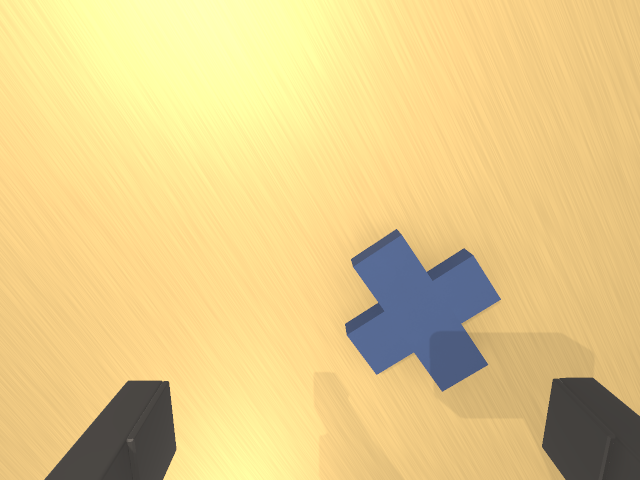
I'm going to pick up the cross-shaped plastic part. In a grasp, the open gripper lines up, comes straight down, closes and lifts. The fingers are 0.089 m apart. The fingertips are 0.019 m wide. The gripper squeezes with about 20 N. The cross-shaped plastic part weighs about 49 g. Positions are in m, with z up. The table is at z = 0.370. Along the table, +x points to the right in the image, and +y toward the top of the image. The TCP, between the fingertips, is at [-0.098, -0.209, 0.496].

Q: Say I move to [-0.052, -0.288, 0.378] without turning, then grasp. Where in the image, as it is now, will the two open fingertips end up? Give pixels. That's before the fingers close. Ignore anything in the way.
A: [338, 395] and [493, 394]

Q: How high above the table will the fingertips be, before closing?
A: 0.008 m

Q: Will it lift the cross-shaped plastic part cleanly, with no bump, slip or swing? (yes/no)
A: no
